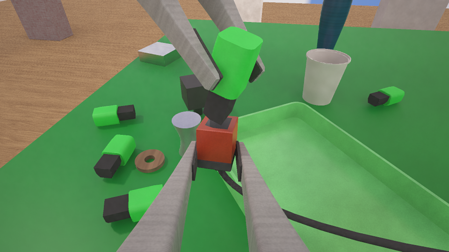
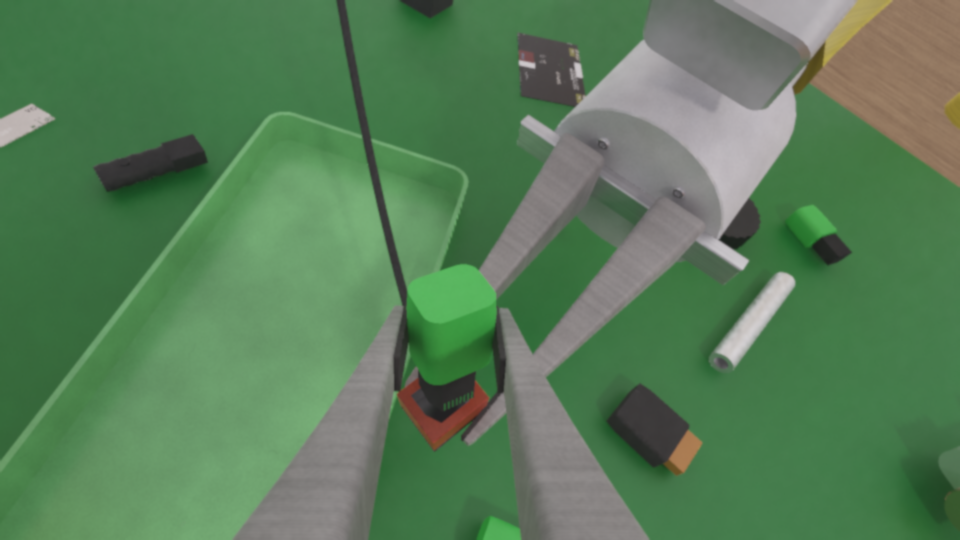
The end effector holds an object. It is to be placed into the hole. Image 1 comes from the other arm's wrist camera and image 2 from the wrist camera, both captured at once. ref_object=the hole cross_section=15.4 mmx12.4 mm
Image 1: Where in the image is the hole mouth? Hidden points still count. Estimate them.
[218, 122]

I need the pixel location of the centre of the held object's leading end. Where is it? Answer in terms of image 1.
[216, 113]

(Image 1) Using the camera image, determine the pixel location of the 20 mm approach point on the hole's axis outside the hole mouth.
[219, 86]

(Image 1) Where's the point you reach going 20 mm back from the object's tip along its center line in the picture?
[227, 81]

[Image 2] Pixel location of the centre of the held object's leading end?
[449, 389]

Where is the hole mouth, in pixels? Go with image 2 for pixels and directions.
[443, 395]

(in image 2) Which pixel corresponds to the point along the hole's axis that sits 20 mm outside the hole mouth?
[443, 380]

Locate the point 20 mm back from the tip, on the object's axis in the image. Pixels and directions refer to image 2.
[450, 347]

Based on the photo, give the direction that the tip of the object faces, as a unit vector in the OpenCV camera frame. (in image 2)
[-0.05, 0.73, 0.68]

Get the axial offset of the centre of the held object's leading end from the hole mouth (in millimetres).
5.8

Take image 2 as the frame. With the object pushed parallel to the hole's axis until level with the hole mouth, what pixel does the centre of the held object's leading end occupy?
[449, 393]

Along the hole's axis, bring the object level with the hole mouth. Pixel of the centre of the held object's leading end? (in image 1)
[216, 123]

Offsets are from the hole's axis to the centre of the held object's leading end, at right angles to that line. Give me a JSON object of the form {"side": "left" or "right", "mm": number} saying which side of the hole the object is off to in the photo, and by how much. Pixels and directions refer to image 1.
{"side": "left", "mm": 1.0}

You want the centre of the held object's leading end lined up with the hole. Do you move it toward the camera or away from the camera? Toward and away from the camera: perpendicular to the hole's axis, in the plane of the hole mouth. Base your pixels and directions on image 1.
Away

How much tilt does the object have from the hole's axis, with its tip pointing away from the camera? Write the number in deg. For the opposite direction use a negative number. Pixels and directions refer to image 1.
16.8

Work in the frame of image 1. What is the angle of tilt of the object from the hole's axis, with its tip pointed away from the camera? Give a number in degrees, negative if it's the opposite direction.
16.8

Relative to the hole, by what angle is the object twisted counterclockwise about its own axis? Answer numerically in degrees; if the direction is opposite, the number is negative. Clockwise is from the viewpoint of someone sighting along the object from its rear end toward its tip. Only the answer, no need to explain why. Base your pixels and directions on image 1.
-11.1

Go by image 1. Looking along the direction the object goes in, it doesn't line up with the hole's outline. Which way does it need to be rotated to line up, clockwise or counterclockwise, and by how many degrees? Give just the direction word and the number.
counterclockwise 11.1

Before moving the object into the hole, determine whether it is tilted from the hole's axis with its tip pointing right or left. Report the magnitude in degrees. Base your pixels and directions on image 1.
13.6° left

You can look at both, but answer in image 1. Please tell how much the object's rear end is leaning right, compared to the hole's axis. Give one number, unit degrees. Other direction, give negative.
13.6
